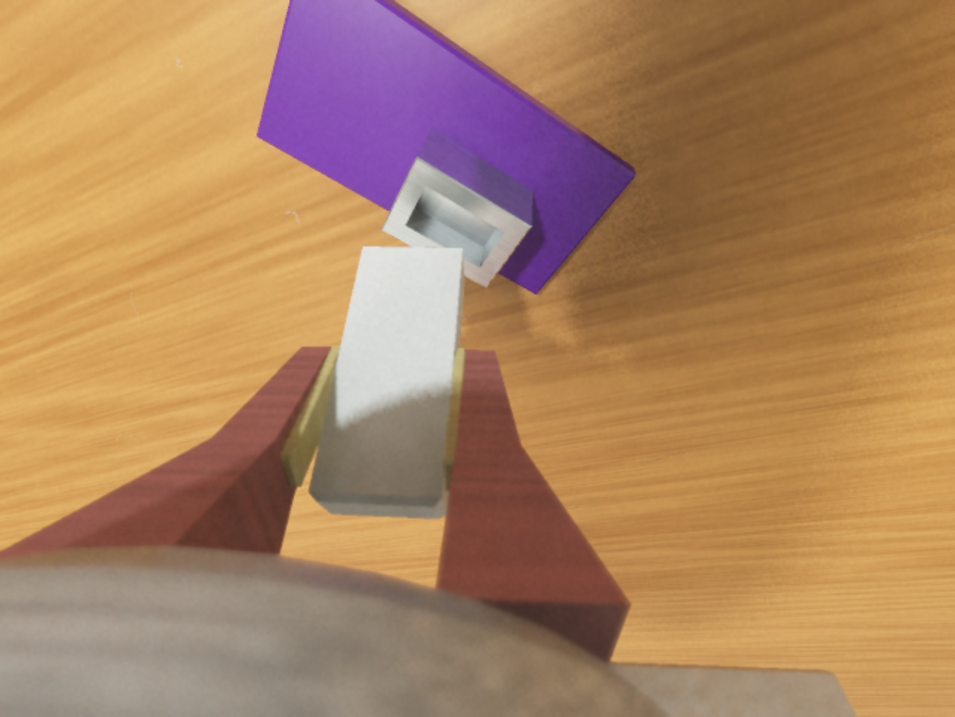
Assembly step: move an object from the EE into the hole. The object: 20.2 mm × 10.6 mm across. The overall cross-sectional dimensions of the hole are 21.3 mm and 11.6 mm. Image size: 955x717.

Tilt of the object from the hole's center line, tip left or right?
left

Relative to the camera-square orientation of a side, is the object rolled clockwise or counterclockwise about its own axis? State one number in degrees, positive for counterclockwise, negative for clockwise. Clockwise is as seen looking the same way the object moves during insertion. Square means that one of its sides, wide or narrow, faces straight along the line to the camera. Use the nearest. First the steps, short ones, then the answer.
Across its tip, its midline runs from x=374, y=260 to x=458, y=261
Square to the camera, that would run from x=373, y=253 to x=457, y=268
So it's rolled about 13° counterclockwise
Answer: +13

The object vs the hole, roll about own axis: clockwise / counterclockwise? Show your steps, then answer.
Across its tip, its midline runs from x=374, y=260 to x=458, y=261
Matched to the hole, that would run from x=376, y=245 to x=454, y=275
So it's rolled about 30° counterclockwise
Answer: counterclockwise

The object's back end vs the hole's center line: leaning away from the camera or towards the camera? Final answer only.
away

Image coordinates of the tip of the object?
x=416, y=260

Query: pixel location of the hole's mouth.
x=454, y=229

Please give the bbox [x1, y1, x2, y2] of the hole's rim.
[404, 185, 504, 267]

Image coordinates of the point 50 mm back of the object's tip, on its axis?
x=381, y=498

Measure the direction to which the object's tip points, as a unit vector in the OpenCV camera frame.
[0.05, -0.86, 0.51]

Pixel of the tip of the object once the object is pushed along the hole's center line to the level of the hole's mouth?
x=430, y=221

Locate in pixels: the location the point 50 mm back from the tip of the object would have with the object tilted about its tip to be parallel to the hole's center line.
x=345, y=451
